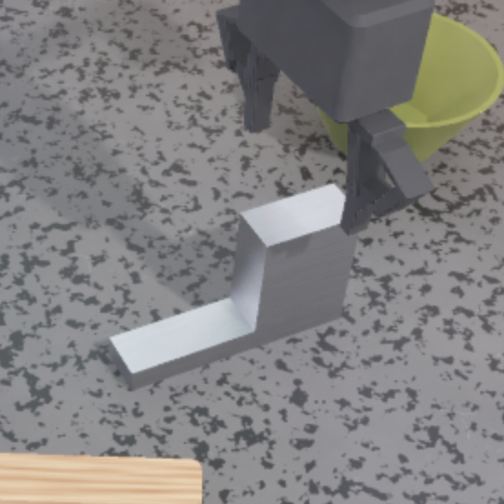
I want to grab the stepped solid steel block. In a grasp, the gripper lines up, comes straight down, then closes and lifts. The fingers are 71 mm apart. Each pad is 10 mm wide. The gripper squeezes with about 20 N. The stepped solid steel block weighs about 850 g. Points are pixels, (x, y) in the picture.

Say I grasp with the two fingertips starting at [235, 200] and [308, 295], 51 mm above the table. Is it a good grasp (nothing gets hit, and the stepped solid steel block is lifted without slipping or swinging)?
Yes
